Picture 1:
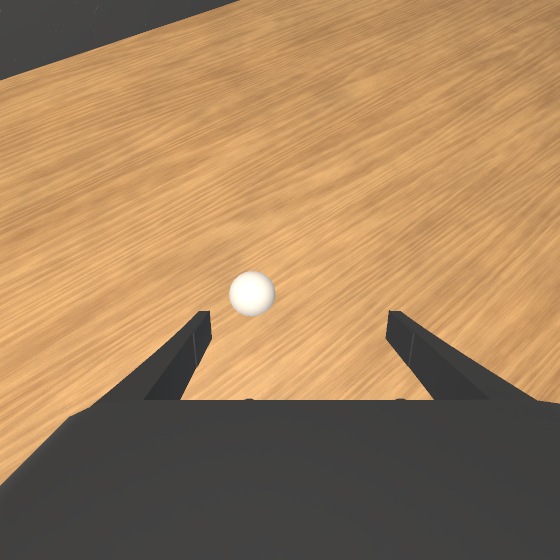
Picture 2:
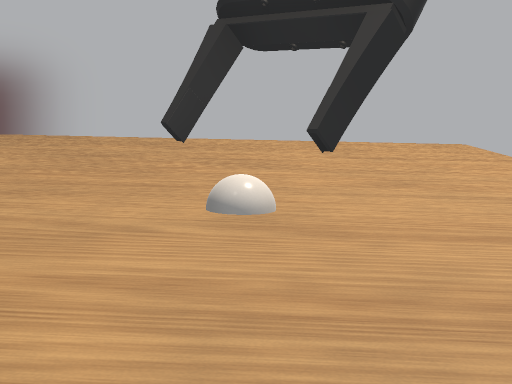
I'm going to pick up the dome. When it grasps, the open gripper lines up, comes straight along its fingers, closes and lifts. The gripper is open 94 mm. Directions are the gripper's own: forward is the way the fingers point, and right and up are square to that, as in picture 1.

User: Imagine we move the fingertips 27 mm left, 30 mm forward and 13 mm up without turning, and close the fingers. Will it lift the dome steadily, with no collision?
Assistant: No.

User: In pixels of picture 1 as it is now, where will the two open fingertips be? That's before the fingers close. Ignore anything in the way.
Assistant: [178, 285] and [327, 285]

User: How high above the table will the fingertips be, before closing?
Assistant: 15 mm

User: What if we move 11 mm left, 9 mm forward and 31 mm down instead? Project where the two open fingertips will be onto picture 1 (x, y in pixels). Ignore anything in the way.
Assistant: [201, 365] and [357, 365]

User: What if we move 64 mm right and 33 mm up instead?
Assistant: [333, 264] and [521, 263]
